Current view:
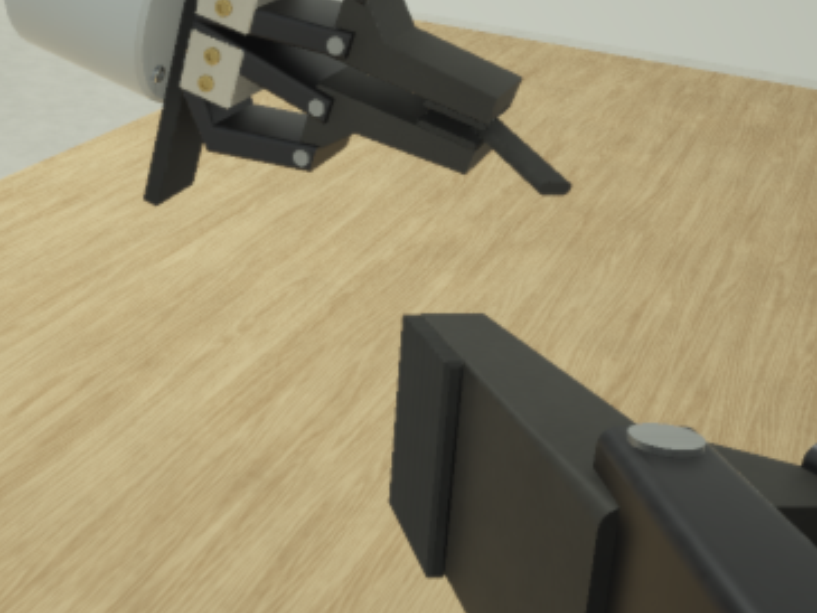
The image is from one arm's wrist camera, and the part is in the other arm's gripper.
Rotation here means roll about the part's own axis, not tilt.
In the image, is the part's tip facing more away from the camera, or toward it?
toward
